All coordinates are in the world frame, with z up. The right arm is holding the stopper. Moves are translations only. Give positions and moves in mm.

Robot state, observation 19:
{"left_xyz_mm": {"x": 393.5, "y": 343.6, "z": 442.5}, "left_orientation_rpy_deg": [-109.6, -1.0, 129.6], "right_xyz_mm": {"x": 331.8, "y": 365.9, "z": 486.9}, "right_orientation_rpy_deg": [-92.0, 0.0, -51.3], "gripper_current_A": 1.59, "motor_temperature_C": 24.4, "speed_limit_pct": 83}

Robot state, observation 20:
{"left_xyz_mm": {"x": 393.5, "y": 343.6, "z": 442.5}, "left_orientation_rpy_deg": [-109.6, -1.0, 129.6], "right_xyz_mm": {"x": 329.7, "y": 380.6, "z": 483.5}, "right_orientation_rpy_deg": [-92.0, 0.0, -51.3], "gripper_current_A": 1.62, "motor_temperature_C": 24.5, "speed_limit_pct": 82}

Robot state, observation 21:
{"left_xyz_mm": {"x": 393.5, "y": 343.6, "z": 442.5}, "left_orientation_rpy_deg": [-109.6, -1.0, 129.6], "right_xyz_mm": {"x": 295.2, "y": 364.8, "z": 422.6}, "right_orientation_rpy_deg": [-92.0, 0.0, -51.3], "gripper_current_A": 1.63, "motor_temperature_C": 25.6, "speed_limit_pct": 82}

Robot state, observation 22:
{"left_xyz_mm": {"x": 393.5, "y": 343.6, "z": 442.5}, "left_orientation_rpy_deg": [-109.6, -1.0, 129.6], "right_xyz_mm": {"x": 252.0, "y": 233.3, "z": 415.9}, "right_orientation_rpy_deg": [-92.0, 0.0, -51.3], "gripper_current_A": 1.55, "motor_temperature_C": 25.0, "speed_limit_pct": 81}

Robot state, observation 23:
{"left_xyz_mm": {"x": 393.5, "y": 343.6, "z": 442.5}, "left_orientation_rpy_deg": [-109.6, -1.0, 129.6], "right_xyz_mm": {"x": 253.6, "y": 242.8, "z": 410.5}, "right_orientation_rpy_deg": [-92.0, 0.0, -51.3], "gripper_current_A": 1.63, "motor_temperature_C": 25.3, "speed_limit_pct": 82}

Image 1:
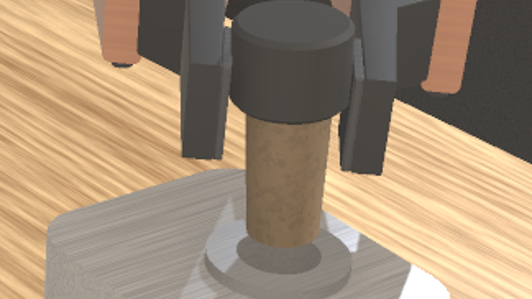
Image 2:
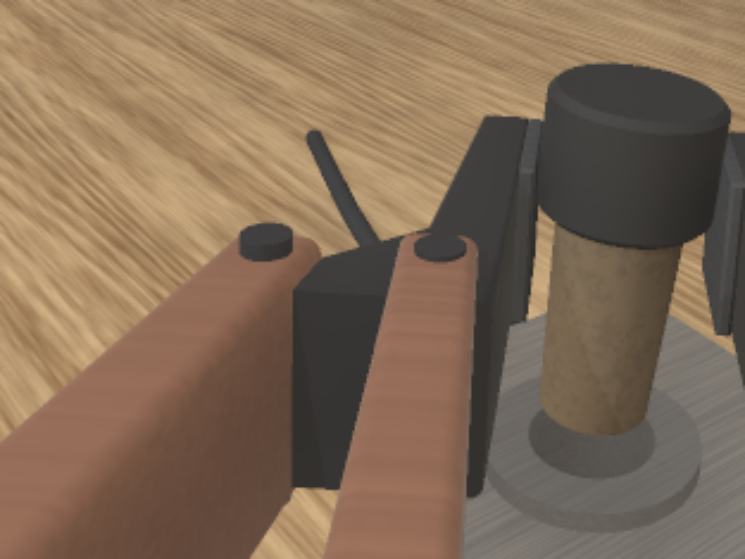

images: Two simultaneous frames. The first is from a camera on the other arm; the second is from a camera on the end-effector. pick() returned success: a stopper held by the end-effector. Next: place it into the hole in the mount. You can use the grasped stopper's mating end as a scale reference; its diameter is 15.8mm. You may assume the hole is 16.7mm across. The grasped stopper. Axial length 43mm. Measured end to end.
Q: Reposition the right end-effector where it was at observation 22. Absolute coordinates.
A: {"x": 252.0, "y": 233.3, "z": 415.9}

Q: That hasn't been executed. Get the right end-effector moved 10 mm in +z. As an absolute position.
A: {"x": 253.6, "y": 242.8, "z": 420.5}
